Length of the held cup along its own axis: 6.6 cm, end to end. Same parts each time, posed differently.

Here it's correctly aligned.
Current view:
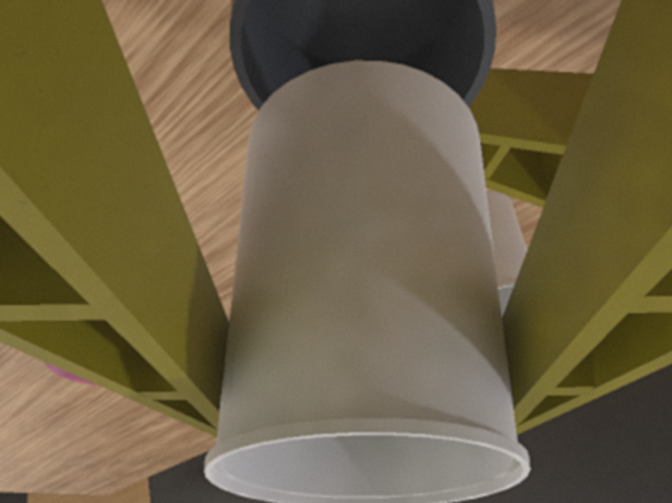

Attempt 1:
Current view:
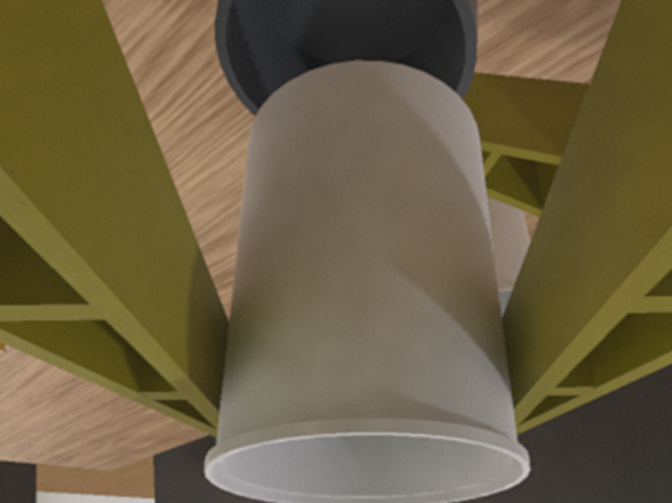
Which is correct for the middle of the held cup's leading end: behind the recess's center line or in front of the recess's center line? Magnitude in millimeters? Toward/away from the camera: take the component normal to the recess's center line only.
In front, 2 mm
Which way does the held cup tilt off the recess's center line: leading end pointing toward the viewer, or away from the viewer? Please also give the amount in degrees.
Away, 1°
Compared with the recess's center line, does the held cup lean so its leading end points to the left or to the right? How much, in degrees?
Left, 4°
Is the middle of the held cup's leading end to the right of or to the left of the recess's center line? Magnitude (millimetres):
Right, 5 mm
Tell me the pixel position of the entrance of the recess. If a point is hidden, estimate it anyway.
(345, 61)
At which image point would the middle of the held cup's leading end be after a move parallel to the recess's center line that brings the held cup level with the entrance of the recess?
(370, 55)
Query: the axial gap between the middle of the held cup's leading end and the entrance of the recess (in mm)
27 mm

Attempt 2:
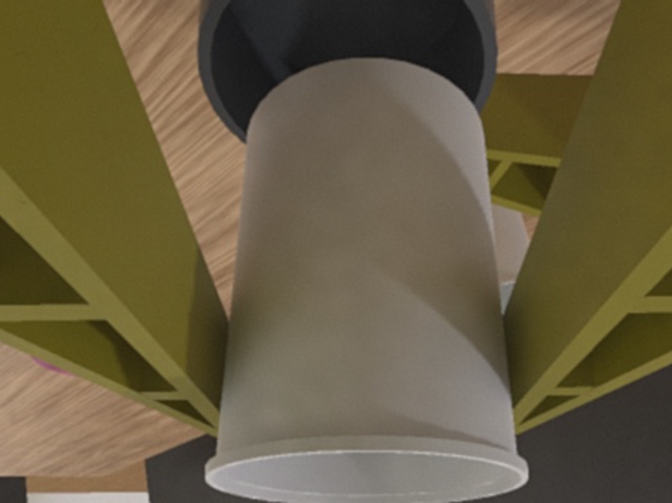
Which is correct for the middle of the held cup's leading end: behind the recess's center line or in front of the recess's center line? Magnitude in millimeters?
Behind, 7 mm
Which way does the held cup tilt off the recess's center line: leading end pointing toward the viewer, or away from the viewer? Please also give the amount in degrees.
0°
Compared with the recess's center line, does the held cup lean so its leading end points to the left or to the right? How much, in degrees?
0°
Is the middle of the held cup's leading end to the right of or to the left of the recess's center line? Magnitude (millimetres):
Right, 3 mm
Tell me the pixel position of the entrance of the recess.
(347, 82)
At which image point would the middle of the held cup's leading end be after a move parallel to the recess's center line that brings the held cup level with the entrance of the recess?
(364, 109)
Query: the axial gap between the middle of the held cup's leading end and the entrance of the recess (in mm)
11 mm

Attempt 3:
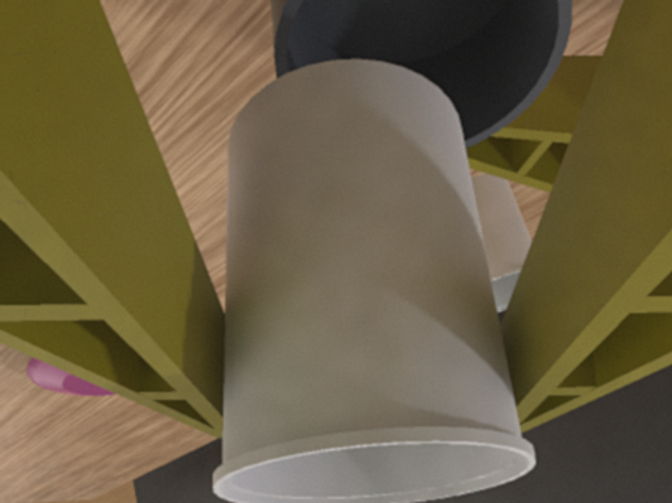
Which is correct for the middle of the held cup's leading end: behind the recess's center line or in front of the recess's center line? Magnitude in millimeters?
Behind, 6 mm
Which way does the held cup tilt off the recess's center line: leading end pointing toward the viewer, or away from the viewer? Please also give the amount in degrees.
0°
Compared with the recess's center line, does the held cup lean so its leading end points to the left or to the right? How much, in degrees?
0°
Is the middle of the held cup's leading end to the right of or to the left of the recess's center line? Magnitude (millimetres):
Left, 16 mm
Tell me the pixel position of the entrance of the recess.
(420, 61)
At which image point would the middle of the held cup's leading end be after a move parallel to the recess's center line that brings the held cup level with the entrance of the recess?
(340, 100)
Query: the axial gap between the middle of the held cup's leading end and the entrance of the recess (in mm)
14 mm

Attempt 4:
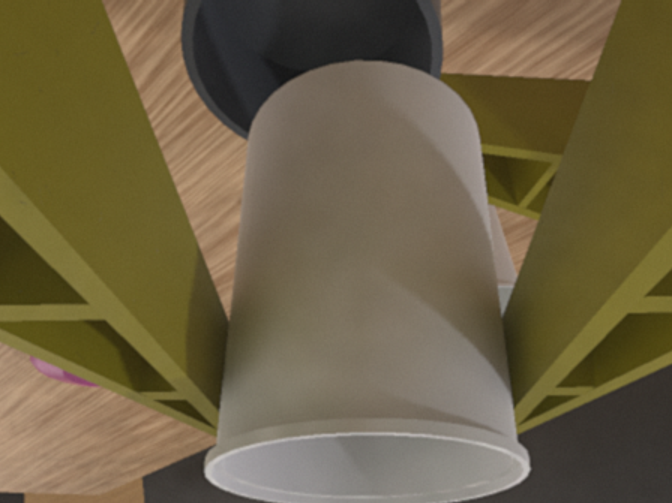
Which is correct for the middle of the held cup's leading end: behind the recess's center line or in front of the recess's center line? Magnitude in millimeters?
In front, 3 mm
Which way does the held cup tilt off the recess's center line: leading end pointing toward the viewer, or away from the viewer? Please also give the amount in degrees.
0°
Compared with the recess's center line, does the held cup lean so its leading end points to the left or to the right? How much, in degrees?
0°
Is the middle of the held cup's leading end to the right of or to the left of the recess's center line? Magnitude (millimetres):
Right, 10 mm
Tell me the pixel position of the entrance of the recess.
(313, 67)
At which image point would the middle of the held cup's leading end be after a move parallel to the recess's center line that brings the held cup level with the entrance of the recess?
(362, 56)
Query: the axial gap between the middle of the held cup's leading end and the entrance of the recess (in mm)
27 mm

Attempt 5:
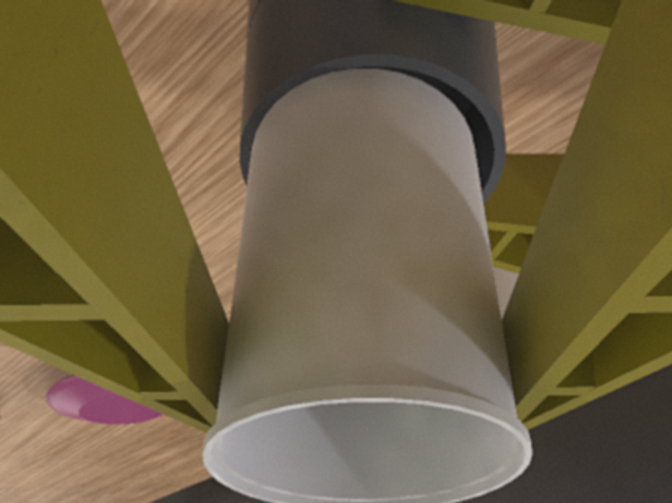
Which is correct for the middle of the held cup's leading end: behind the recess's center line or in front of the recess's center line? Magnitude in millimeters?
In front, 2 mm
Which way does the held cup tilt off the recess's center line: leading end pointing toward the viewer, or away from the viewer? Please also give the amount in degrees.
Away, 5°
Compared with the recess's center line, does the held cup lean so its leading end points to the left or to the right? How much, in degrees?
0°
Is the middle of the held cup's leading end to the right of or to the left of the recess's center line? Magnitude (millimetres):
Left, 2 mm
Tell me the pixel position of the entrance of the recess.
(372, 171)
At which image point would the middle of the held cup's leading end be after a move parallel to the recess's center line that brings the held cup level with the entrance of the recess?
(362, 163)
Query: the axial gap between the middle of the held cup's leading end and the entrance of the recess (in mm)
2 mm
